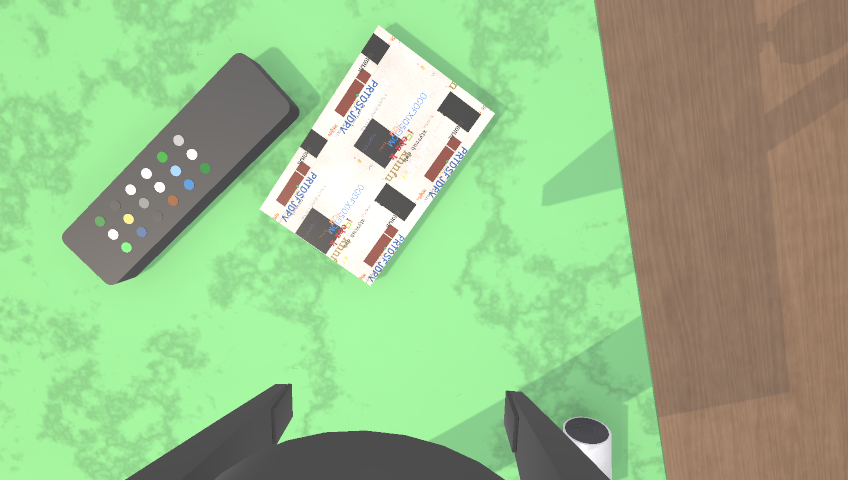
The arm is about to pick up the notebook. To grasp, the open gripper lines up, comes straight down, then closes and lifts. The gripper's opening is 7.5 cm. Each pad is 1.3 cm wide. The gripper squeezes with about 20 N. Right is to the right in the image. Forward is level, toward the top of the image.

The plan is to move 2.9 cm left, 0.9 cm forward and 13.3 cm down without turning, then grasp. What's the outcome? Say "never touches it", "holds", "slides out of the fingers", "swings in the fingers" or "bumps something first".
never touches it

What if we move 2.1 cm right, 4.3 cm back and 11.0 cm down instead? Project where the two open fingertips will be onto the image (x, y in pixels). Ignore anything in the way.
(388, 365) and (504, 368)

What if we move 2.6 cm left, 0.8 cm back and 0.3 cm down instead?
(225, 414) and (430, 420)

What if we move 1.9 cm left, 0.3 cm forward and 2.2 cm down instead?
(264, 361) and (447, 367)

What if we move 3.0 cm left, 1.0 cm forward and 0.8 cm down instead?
(219, 361) and (420, 367)
